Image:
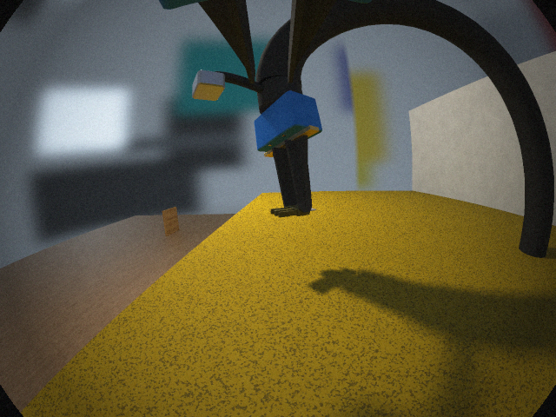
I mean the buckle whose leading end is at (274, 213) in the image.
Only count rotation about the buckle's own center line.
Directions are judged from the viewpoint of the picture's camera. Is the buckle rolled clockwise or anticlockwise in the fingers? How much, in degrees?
Clockwise, 18.7 degrees
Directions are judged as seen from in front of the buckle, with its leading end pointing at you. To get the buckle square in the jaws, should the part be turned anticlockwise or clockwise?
Anticlockwise
